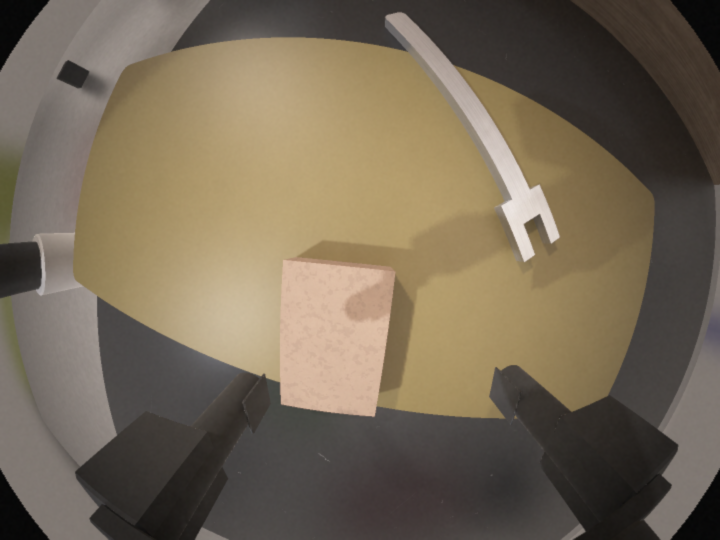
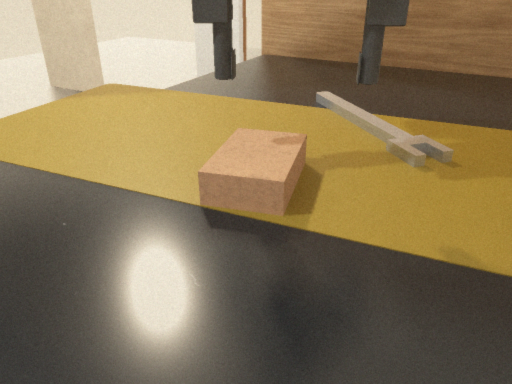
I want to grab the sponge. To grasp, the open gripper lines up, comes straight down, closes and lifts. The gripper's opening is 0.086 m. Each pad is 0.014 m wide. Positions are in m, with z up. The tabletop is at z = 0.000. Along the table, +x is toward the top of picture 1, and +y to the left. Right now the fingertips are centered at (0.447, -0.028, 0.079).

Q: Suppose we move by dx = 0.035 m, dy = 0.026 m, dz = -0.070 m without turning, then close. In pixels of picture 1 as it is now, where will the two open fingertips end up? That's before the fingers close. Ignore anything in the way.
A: (264, 274) and (404, 272)

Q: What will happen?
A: It's held firmly, and lifts cleanly.
